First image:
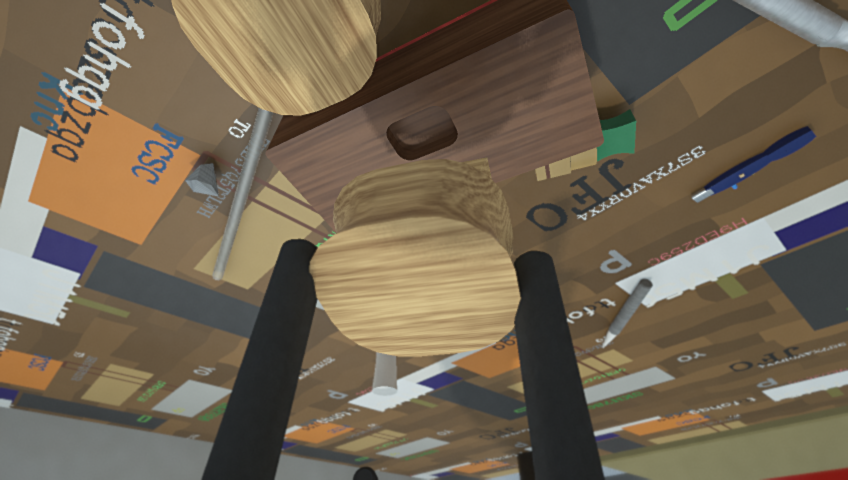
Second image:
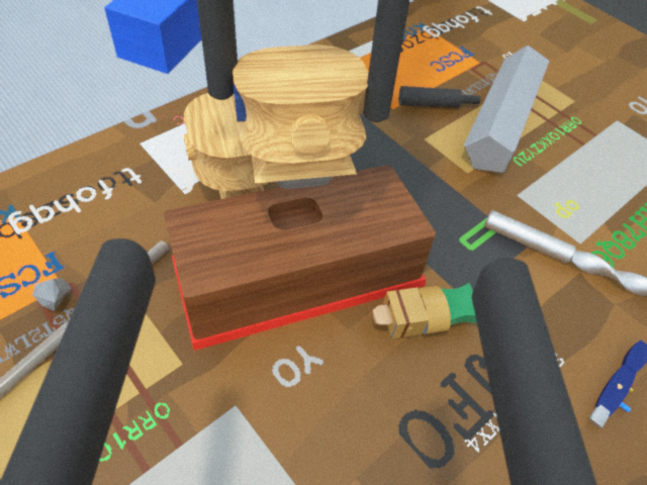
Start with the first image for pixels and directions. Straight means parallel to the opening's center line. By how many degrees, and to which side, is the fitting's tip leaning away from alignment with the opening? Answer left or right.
3 degrees, right
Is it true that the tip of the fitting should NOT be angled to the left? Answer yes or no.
no
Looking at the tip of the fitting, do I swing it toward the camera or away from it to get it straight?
Toward
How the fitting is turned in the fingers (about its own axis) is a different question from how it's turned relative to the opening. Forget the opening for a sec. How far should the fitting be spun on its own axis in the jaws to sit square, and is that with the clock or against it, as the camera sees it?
18 degrees with the clock
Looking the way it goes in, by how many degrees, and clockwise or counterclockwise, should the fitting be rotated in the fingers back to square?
It should be rotated 18° clockwise back to square.
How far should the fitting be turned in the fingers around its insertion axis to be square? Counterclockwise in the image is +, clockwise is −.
-18°
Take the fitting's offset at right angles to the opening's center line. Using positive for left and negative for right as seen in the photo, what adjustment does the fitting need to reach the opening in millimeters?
+3.6 mm
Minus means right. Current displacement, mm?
-3.6 mm
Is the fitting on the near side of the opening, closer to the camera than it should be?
No
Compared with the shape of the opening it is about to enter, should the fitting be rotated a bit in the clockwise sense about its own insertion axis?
No
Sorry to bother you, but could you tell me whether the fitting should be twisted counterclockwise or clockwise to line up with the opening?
Counterclockwise
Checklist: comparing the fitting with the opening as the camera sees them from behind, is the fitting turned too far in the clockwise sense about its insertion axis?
Yes
